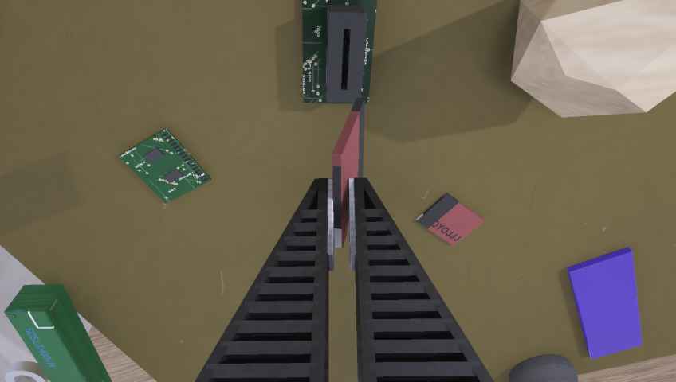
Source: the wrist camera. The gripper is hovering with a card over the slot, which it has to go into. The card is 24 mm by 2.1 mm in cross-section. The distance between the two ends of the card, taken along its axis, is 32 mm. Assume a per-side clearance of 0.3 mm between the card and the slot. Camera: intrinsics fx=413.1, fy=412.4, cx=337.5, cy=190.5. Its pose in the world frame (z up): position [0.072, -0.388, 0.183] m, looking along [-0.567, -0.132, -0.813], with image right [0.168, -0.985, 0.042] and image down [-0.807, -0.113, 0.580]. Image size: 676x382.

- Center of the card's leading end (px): (360, 139)
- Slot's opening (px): (345, 60)
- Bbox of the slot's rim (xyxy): [341, 29, 350, 89]
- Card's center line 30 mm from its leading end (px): (339, 199)
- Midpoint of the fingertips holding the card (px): (341, 188)
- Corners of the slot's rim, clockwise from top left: (343, 29), (350, 29), (347, 89), (341, 89)
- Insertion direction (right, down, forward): [-0.04, -0.58, 0.81]
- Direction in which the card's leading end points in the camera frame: [0.19, -0.53, 0.82]
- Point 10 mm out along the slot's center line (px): (347, 69)
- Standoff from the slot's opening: 66 mm
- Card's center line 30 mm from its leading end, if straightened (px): (371, 206)
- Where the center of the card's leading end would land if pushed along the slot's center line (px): (346, 61)

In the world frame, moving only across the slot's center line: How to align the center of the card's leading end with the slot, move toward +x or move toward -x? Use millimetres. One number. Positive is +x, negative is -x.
0

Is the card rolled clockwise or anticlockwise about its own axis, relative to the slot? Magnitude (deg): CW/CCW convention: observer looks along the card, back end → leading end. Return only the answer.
Anticlockwise, 3 degrees

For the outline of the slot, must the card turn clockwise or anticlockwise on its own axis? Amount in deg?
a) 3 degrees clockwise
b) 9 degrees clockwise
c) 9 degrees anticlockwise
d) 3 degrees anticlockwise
a

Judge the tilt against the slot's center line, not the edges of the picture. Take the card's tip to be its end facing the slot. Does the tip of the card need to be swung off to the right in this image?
No.

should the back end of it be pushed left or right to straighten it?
right

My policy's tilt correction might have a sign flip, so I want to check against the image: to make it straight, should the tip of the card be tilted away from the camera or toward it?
The tip should be tilted toward the camera.

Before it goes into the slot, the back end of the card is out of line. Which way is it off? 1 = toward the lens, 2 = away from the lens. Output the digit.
1

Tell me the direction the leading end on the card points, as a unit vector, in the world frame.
[0.00, -0.24, -0.97]

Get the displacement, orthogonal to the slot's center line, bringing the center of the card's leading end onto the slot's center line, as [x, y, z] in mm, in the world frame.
[0.3, 0.3, 0.0]

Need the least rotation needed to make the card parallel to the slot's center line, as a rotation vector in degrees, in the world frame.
[14, 0, 0]
